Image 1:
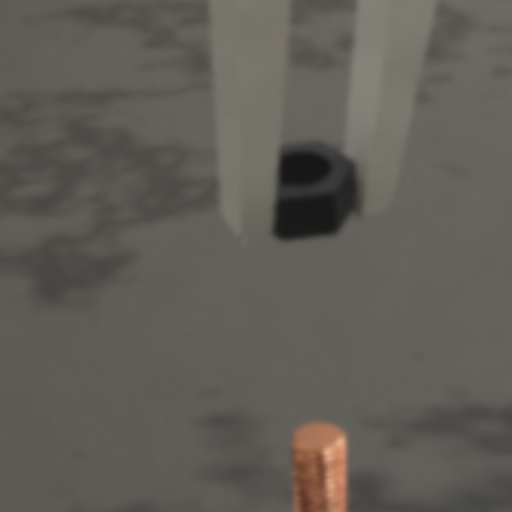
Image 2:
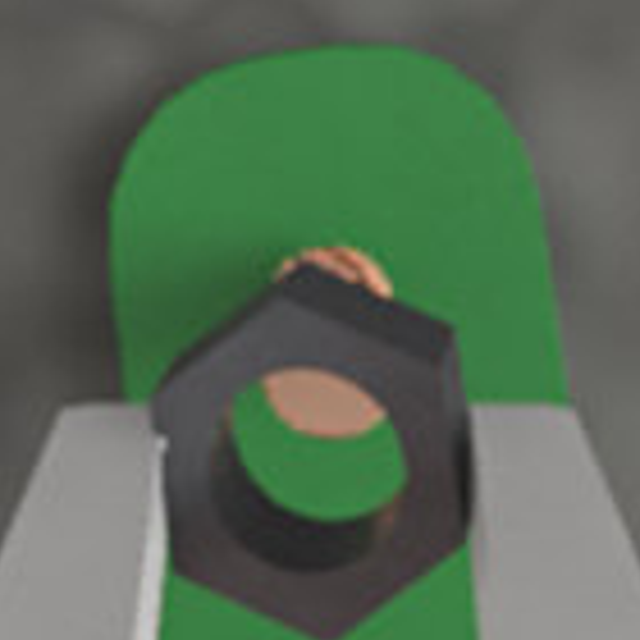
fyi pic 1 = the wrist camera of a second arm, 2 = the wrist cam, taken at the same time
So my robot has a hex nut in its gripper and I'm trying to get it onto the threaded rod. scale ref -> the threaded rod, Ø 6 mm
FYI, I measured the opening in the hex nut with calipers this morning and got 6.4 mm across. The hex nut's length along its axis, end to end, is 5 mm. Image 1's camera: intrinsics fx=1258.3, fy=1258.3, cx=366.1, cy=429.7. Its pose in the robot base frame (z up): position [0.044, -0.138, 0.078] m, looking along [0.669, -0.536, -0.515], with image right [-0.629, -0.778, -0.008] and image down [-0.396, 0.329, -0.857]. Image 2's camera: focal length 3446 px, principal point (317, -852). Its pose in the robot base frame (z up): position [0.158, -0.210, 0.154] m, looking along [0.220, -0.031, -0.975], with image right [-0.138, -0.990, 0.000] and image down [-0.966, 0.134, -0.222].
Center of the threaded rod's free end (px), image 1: (318, 435)
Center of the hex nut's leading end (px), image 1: (303, 212)
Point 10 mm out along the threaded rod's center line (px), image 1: (315, 355)
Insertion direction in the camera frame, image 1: [0.01, 0.86, 0.52]
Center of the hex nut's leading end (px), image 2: (327, 421)
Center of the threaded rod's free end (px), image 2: (330, 364)
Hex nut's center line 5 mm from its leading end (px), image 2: (305, 471)
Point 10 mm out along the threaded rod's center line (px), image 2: (331, 396)
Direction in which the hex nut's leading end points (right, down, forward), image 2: [0.14, 0.05, 0.99]
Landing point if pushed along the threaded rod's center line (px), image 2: (325, 334)
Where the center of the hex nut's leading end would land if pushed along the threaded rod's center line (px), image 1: (311, 431)

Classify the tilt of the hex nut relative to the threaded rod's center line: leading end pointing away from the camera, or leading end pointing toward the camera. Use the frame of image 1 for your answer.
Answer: Away

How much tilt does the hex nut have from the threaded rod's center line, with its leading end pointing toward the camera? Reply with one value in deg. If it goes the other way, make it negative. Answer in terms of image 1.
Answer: -13

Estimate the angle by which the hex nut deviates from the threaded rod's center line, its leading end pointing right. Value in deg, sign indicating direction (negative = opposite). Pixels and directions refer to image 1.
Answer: 3

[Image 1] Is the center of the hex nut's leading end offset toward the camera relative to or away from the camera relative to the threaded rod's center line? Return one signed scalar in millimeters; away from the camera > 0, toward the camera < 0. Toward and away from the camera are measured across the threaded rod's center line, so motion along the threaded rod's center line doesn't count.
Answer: 0.9

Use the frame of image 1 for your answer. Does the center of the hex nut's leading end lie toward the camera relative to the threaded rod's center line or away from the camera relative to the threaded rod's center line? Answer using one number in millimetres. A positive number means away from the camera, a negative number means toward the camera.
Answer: 0.9

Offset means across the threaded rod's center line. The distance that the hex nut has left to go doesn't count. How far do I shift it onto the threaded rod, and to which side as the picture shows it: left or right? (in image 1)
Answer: 0.7 mm to the right
